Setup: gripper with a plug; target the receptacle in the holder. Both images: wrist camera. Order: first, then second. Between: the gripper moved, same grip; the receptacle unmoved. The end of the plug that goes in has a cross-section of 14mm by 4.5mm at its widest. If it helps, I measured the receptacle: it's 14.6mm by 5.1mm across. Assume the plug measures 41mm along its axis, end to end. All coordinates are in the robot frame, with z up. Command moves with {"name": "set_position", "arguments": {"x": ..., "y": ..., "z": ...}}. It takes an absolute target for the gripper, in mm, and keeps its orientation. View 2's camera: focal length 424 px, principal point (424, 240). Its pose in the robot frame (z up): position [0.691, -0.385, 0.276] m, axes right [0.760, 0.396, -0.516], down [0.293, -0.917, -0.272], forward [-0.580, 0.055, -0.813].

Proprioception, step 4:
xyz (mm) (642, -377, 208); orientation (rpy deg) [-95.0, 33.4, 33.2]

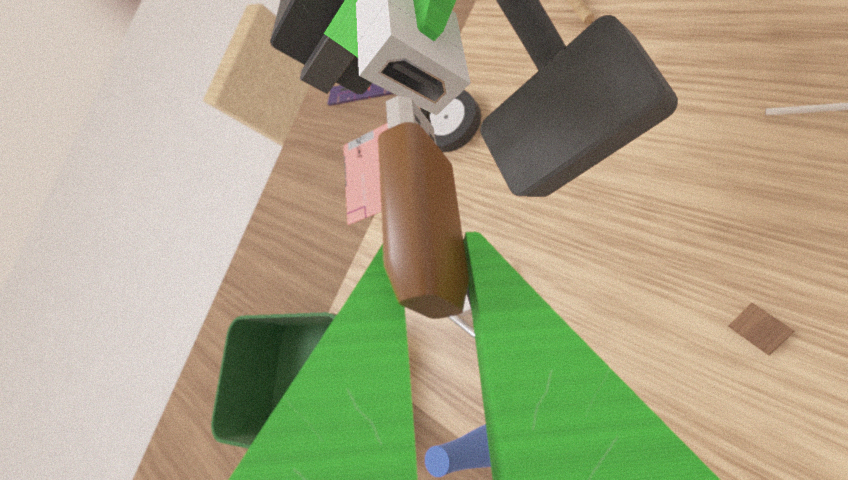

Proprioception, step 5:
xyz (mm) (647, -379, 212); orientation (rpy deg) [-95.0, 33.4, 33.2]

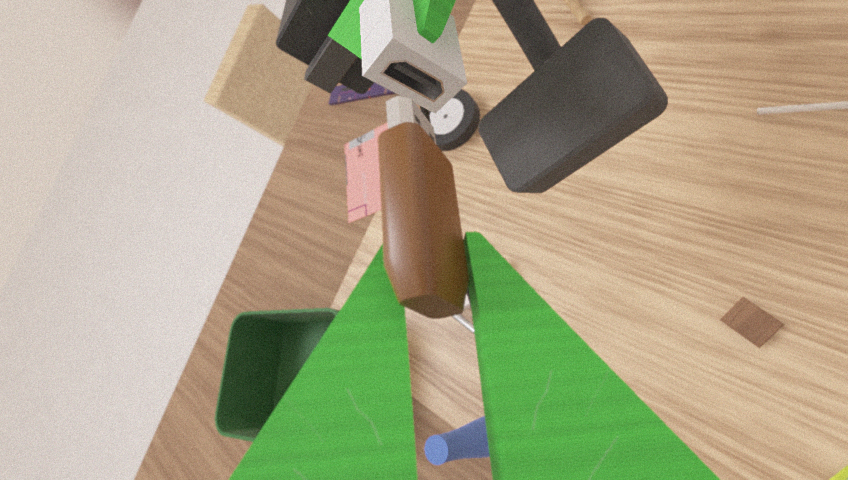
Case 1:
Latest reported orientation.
[-95.0, 33.4, 33.2]
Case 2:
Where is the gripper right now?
(647, -379, 212)
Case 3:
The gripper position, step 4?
(642, -377, 208)
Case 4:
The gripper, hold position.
{"name": "set_position", "arguments": {"x": 647, "y": -379, "z": 212}}
